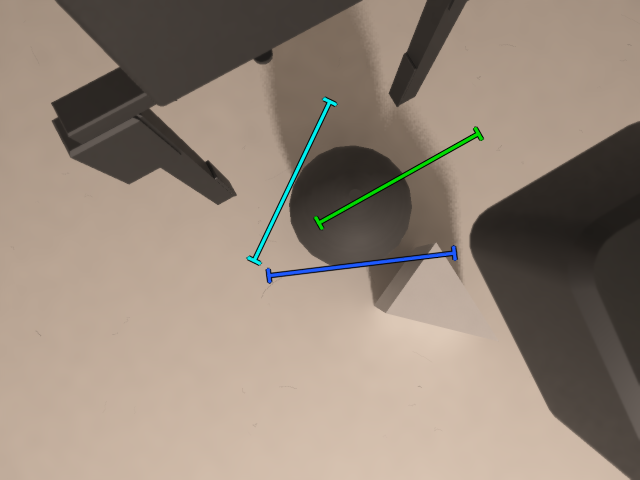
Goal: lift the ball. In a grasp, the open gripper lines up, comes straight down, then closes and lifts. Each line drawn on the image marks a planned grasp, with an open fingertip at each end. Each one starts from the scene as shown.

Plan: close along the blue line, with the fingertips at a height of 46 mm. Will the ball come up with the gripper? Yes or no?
No

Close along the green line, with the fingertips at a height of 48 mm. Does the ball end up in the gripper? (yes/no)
no
